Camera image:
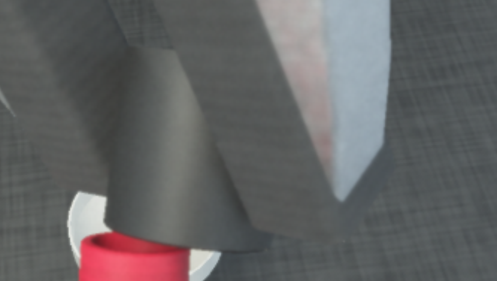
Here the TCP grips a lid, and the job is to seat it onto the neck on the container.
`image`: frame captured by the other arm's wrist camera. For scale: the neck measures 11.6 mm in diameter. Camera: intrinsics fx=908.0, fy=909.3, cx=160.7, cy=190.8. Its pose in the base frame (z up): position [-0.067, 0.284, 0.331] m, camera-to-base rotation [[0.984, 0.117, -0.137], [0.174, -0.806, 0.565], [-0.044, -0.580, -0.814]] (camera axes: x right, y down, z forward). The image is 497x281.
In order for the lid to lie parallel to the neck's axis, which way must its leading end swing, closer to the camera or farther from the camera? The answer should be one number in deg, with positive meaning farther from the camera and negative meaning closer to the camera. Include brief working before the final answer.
If it were straight, the lid would be seen about 78° from end-on
It's seen about 81° from end-on
Its back end leans 81 - 78 = 3° farther from the camera, so its leading end points closer to the camera
Answer: 3
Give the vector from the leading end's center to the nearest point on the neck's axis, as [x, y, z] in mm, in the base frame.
[-5.3, -0.6, 0.3]
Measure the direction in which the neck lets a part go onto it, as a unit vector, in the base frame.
[0.05, -0.71, -0.70]
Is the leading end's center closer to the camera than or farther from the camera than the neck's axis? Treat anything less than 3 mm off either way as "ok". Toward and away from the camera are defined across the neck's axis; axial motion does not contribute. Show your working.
Leading end at (187, 235), neck at (135, 241)
Gap along the axis ≈ 1.0 mm
Pushed straight on, it lands at (186, 244)
Its miss has a component of 0.3 px closer to the camera
Scale that way ≈ 2.07 px/mm
Offset = 0.3 / 2.07 = 0.1 mm
Answer: ok
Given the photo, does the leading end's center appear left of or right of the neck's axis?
Right
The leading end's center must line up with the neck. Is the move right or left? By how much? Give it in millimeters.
Left, 5.3 mm
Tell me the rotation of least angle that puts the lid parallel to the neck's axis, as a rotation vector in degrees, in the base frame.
[4, -3, 3]
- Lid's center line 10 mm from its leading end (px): (200, 139)
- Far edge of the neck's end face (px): (137, 230)
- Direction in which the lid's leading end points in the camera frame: [-0.13, 0.99, 0.11]
